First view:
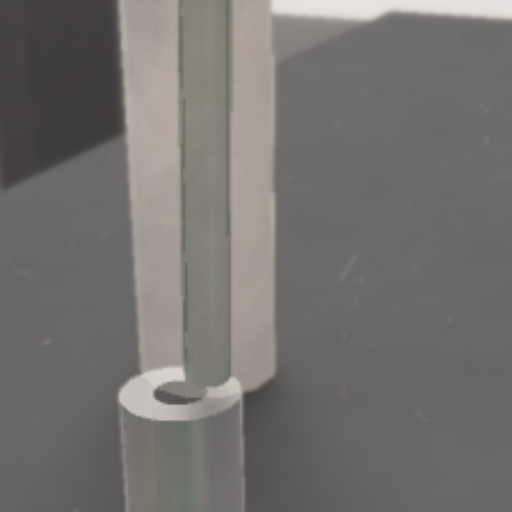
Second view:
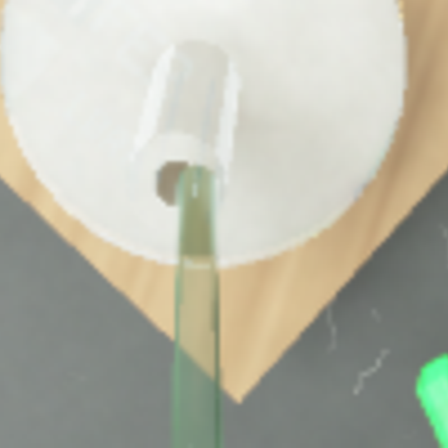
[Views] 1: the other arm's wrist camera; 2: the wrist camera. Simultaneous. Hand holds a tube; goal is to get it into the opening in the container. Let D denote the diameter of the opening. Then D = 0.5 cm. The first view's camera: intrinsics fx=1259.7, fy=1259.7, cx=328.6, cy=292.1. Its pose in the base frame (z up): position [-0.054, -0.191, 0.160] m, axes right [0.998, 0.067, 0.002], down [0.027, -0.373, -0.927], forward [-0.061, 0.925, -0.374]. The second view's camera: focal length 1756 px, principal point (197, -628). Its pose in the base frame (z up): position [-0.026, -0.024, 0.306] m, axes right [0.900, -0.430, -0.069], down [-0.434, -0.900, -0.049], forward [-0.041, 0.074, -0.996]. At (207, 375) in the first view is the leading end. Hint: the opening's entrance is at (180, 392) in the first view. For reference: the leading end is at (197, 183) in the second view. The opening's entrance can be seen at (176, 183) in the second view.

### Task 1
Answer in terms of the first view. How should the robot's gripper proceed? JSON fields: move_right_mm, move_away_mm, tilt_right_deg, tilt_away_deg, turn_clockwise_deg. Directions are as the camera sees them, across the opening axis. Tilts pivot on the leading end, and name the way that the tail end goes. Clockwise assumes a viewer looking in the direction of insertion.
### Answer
{"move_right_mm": -2.4, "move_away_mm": 0.8, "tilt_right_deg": -2, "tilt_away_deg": 5, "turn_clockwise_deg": 0}

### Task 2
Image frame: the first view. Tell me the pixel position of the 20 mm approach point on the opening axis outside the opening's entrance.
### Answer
(170, 180)

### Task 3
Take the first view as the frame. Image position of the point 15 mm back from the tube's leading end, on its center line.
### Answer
(206, 221)

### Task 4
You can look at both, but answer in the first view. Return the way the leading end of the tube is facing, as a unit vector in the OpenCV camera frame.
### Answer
[-0.04, 0.90, 0.44]

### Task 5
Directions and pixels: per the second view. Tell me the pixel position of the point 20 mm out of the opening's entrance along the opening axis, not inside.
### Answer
(159, 266)

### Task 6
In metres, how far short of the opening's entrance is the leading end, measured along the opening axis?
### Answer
0.0019 m

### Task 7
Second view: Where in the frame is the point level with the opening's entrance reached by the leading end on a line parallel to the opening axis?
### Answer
(198, 176)

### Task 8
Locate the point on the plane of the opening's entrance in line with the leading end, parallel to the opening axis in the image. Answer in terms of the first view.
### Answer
(207, 394)

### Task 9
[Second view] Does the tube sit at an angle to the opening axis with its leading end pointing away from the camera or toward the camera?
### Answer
Toward

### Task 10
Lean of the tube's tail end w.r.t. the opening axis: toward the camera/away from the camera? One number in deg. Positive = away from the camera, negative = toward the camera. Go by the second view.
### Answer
2.1
